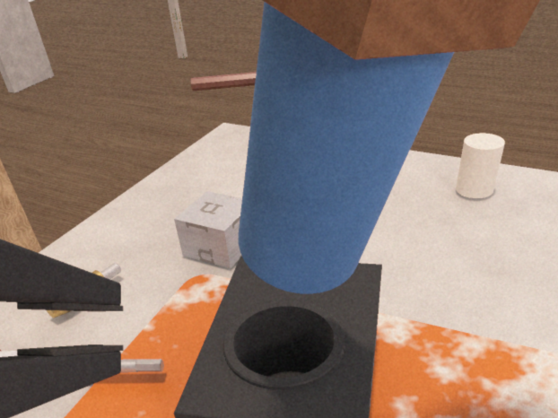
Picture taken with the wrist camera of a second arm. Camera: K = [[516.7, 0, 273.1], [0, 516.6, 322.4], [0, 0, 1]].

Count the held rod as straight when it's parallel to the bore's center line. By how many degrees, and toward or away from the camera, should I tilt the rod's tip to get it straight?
18 degrees, toward the camera.
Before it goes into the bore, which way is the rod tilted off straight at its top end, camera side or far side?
Camera side
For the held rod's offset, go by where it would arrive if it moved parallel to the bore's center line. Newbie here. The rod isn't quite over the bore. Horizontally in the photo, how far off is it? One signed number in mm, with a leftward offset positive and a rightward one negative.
-6 mm
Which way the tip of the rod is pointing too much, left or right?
It points too much to the left.
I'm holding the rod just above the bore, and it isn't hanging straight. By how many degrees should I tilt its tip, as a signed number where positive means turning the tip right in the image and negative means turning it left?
11°
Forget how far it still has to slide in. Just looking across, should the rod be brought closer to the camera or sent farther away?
farther away
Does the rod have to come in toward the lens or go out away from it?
out
